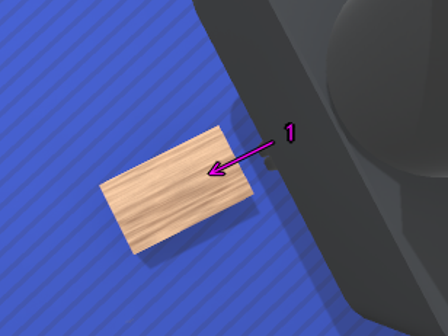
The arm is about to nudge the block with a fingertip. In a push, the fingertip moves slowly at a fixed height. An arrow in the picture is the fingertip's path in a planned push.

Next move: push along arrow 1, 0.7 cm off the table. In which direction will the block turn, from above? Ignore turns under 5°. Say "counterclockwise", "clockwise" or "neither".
neither
